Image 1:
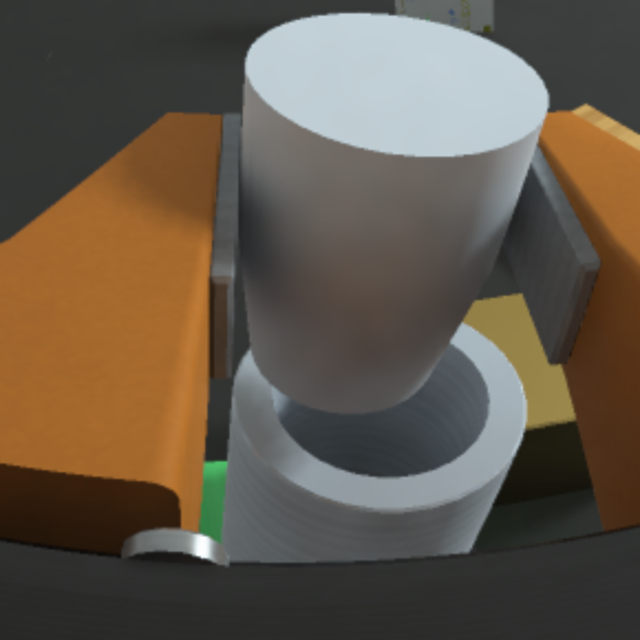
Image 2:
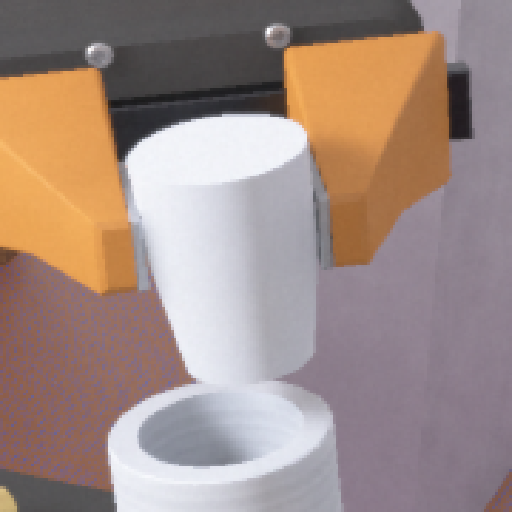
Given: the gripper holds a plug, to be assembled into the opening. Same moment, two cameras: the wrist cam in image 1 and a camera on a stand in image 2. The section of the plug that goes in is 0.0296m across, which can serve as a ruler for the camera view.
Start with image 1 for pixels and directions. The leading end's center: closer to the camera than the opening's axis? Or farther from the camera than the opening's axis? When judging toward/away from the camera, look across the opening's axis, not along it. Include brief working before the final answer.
Image 1: leading end at (342, 346), opening at (382, 393)
Image 2: leading end at (250, 355), opening at (220, 427)
Let g be the gap along the axis, d the offset away from image 1's camera, and s the offset to the right in image 1
s ≈ -6.4 mm
In image 1 it looks 5.1 mm out along the axis: 0.66 g + 0.75 d + 0.03 s = 5.1
In image 2 it looks 12.1 mm out along the axis: 0.89 g - 0.44 d + 0.08 s = 12.1
Solving: g = 12.3 mm, d = -3.8 mm
Answer: closer
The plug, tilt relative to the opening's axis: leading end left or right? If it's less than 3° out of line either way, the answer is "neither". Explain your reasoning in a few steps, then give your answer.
Leading end at (342, 346)
30 mm back along its center line: (383, 154)
If it were straight, that would be at (373, 154)
The difference has a component of 9.7 px right
At about 9.3 px/mm, that's 9.7 / 9.3 = 1.0 mm
Its rear end leans asin(1.0 / 30) = 2° that way, so its leading end points left
Answer: neither
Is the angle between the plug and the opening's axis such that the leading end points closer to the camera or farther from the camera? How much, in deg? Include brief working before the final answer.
If it were straight, the plug would be seen about 44° from end-on
It's seen about 45° from end-on
Its rear end leans 45 - 44 = 1° farther from the camera, so its leading end points closer to the camera
Answer: 1° closer
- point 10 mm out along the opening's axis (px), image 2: (213, 378)
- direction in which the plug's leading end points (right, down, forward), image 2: [0.11, 0.89, 0.45]
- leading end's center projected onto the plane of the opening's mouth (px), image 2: (257, 417)
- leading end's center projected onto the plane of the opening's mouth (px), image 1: (331, 405)
